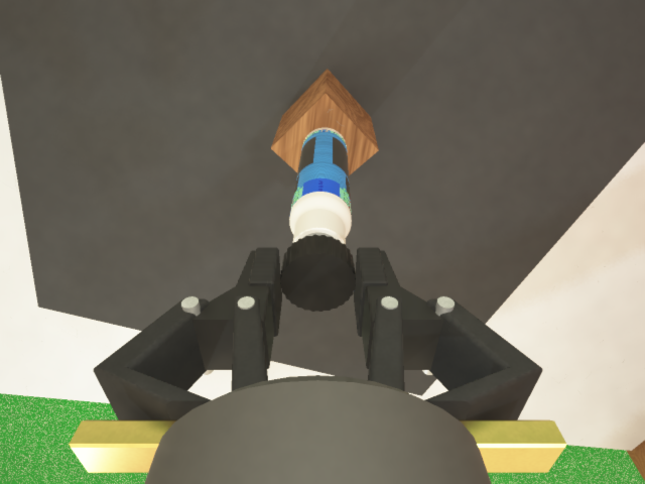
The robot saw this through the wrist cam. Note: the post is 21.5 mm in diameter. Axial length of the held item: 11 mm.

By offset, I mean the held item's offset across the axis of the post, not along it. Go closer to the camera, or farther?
Farther.

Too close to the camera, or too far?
Too close.
